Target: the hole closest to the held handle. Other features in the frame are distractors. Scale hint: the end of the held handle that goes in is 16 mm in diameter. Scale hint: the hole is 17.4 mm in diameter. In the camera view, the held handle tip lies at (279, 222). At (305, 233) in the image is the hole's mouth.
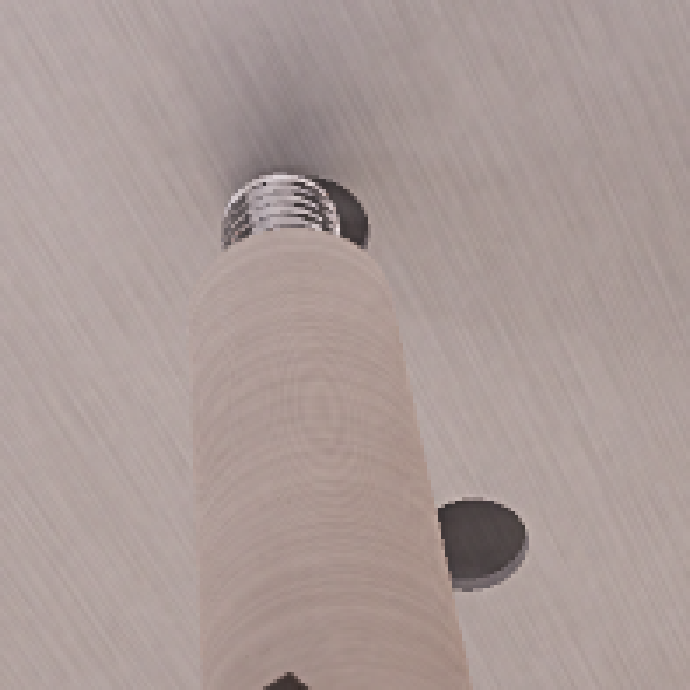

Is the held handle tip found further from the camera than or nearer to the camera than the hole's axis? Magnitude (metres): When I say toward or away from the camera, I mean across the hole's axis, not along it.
Nearer, 0.0034 m
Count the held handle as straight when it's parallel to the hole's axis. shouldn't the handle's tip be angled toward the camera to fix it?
no
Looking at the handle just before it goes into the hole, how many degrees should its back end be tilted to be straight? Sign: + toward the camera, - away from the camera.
+2°
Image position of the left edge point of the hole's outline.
(241, 236)
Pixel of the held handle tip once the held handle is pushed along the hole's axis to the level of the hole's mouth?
(278, 212)
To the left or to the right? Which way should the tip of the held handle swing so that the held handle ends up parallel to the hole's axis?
Right
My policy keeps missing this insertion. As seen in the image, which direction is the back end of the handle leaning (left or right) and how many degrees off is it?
Right, 3 degrees
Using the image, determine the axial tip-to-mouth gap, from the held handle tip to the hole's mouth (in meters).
0.0024 m
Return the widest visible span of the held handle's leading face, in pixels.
108 px
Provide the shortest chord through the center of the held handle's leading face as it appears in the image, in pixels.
92 px
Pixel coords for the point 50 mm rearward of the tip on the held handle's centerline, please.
(313, 501)
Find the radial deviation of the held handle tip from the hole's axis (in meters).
0.0048 m
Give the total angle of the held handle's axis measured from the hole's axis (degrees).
3 deg
